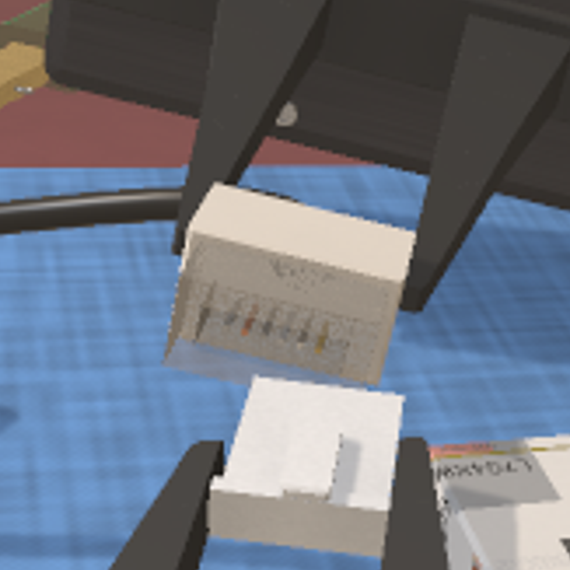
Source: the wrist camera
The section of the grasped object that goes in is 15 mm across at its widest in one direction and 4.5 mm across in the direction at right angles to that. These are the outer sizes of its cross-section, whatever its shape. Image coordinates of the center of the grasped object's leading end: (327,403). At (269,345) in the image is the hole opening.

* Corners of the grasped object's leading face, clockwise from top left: (254,374), (404,393), (399,432), (251,413)
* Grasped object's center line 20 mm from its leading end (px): (302,517)
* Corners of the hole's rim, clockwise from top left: (201,306), (347,341), (337,384), (192,349)
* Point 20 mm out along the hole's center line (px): (233,437)
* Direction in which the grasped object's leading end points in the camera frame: [0.02, -0.41, 0.91]
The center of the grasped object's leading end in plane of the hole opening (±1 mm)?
No
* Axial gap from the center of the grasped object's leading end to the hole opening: 8 mm
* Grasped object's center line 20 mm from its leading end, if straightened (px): (296,508)
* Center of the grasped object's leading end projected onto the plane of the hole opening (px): (338,367)
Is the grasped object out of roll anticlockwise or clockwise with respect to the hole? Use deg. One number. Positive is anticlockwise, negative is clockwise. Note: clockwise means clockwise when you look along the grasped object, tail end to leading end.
+6
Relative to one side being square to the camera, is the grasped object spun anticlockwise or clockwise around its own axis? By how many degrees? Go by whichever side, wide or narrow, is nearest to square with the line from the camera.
Anticlockwise, 5°
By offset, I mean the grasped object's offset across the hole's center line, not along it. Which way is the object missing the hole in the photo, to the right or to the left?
It's missing it to the right.
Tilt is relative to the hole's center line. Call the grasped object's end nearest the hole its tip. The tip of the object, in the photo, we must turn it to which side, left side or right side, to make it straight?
right
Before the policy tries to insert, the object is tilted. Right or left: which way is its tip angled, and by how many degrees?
Left, 2 degrees
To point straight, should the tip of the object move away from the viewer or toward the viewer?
away
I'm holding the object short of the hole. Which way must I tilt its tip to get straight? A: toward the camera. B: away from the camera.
B
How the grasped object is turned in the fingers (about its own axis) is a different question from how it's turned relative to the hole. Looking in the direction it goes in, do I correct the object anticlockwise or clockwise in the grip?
anticlockwise
